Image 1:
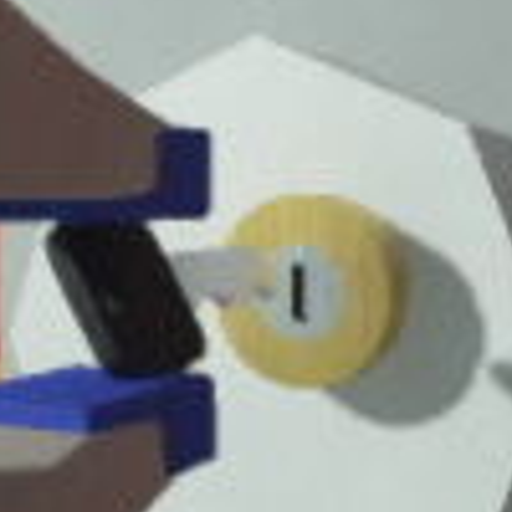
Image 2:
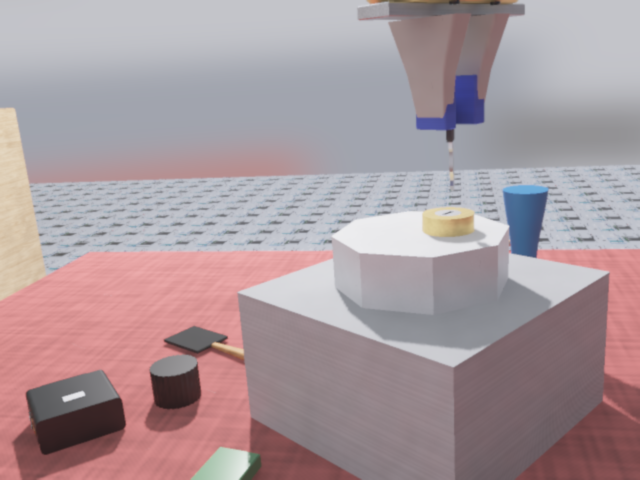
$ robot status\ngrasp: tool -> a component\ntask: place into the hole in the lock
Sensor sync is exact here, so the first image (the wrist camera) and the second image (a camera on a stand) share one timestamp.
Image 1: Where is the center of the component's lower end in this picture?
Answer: (267, 272)

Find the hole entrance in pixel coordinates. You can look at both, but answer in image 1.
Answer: (298, 292)

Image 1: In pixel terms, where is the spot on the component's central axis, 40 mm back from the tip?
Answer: (102, 299)

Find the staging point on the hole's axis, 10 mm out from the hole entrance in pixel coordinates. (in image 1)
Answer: (270, 297)

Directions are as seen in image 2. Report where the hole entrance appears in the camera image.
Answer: (448, 213)

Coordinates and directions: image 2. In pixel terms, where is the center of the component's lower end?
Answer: (452, 190)

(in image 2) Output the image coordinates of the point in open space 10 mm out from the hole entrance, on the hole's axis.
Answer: (447, 194)

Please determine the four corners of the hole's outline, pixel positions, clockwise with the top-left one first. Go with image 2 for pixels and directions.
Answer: (441, 214), (450, 211), (454, 211), (445, 214)

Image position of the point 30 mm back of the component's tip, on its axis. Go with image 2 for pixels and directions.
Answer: (450, 132)

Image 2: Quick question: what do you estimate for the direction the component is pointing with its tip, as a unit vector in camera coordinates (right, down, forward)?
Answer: [0.09, 0.96, 0.26]

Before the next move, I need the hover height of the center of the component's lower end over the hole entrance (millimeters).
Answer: 11.8 mm

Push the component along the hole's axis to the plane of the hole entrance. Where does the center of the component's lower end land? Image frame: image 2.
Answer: (452, 211)

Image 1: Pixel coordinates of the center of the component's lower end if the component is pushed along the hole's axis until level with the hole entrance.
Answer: (302, 268)

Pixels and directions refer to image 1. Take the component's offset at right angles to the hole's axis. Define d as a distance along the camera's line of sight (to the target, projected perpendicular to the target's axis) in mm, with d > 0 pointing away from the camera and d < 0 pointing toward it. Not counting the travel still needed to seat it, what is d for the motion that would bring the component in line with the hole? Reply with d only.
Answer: 1.1

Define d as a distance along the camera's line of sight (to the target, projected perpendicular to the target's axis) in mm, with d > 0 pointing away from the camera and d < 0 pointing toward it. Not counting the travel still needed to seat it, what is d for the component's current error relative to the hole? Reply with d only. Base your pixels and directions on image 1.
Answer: -1.1

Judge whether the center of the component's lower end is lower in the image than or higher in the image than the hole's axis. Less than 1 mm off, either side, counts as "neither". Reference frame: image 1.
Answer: Higher

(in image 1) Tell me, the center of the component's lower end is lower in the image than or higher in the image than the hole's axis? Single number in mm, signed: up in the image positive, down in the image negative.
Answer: 3.3

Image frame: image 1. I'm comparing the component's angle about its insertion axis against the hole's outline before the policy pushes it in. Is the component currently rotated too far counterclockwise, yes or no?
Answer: Yes.

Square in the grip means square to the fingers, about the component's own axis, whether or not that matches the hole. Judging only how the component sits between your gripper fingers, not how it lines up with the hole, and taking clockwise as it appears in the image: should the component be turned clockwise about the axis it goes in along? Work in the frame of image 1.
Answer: Yes

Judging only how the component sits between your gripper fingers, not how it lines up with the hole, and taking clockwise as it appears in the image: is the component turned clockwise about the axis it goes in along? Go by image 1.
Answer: No
